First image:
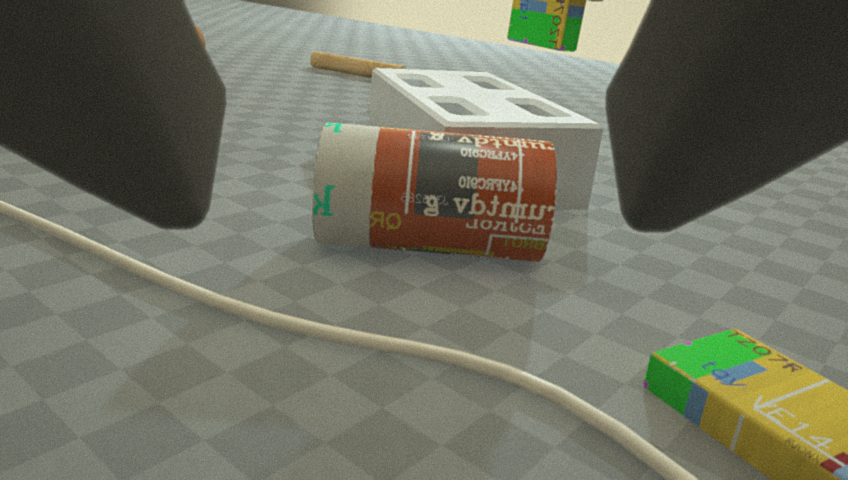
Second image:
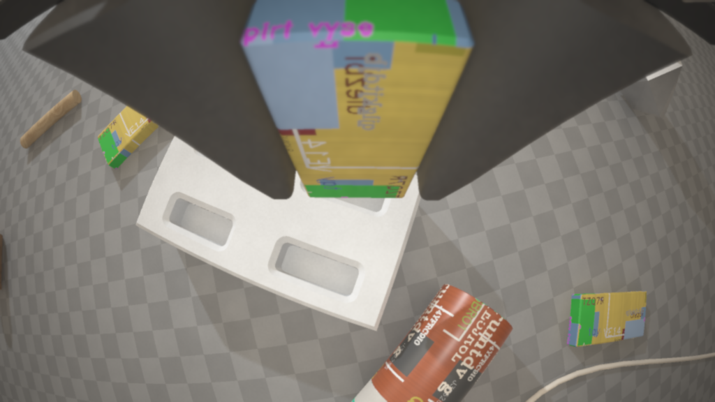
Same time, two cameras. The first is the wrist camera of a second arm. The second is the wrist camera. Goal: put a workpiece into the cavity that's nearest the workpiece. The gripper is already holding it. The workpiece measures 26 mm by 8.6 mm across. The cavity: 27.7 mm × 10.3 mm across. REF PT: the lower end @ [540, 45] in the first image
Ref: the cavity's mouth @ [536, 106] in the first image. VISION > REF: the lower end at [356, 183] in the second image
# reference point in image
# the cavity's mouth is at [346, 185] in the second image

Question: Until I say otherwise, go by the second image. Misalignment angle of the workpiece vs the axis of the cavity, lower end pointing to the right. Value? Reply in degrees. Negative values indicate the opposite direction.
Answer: -1

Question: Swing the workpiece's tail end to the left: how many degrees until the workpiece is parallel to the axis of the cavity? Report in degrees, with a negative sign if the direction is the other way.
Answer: 1

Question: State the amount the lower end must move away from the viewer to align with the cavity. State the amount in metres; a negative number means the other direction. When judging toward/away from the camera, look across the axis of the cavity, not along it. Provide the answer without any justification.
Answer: 0.0063

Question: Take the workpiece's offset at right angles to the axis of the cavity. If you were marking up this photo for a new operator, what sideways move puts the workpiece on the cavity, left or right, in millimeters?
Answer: Left, 3.0 mm

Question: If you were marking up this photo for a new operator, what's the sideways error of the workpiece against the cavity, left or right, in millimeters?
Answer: Right, 3.0 mm

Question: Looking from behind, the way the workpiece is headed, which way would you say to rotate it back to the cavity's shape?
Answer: Clockwise.

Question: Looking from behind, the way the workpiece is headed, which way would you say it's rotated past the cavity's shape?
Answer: Counterclockwise.

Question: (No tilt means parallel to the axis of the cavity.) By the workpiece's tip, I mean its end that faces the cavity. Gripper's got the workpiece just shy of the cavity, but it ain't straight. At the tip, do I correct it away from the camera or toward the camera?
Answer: Away

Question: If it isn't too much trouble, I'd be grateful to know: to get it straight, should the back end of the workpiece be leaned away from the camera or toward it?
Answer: Toward
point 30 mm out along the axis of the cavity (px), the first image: [549, 19]
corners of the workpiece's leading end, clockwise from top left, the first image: [508, 40], [522, 41], [574, 52], [559, 51]
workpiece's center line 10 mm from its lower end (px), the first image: [545, 15]
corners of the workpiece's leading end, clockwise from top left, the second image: [311, 171], [400, 171], [401, 196], [310, 195]
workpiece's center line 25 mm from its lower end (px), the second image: [356, 139]
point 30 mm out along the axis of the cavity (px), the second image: [342, 150]
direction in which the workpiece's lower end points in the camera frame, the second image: [-0.01, 0.29, 0.96]
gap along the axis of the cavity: 0.0217 m
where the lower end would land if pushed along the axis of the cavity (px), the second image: [356, 202]
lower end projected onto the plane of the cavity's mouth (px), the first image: [531, 109]
